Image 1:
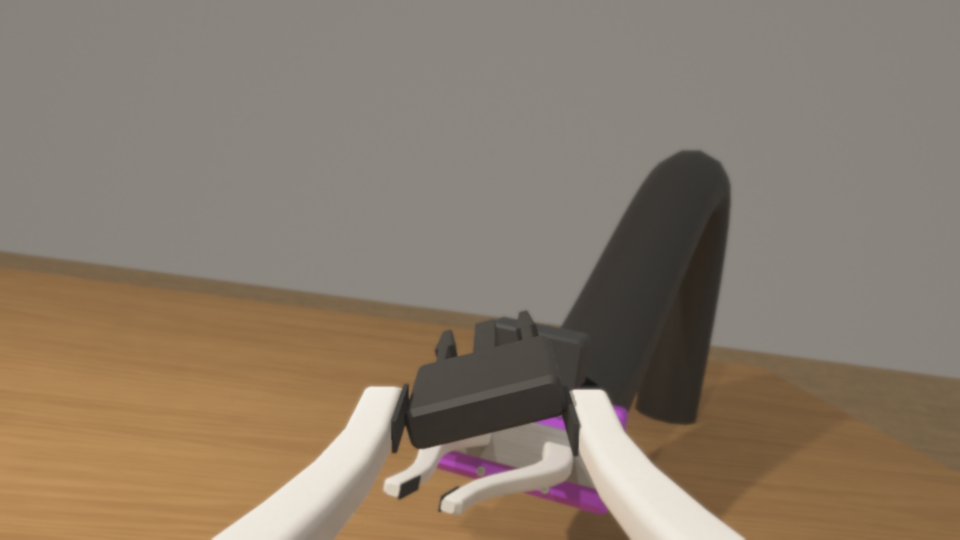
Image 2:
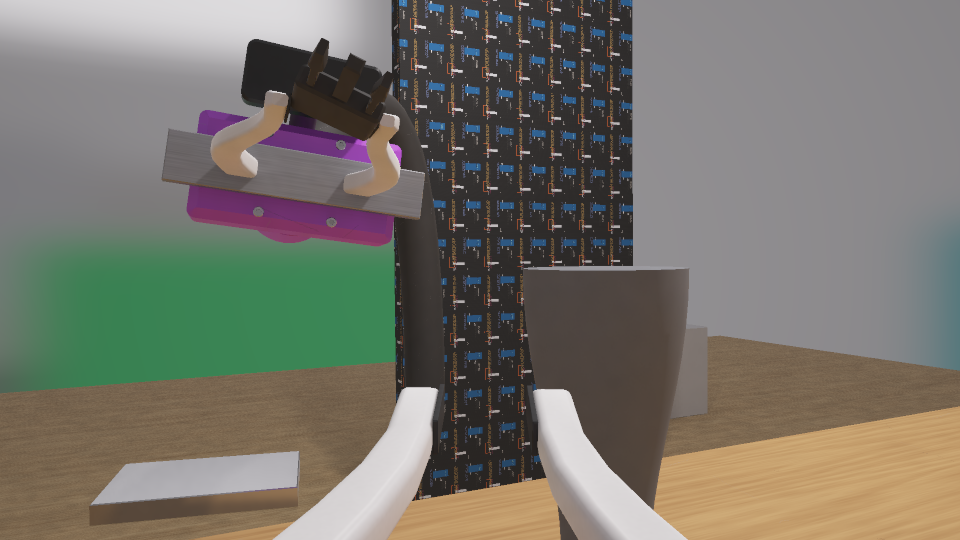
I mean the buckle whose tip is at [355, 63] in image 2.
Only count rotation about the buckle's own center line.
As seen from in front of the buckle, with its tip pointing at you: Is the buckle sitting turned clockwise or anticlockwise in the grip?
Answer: clockwise

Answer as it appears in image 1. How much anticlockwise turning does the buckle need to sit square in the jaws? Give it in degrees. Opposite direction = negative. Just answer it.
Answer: -16

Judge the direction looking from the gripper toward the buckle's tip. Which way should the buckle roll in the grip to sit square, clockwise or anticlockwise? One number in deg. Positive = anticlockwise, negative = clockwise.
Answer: -16
